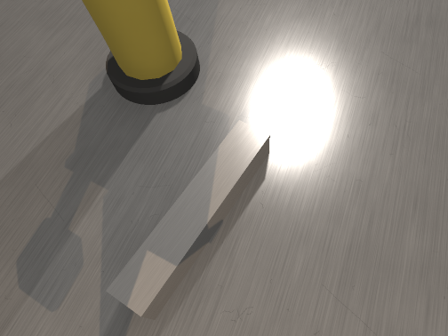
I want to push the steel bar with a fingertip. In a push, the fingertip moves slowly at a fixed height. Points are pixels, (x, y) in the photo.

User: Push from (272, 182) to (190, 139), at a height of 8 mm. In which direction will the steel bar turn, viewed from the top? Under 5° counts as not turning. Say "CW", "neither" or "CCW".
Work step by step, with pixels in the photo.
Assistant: In the photo, it goes mostly left.
The center of mass is at (200, 210).
The push's line passes above the center of mass.
Pushing left, above the center of mass, turns it counterclockwise.
Answer: CCW
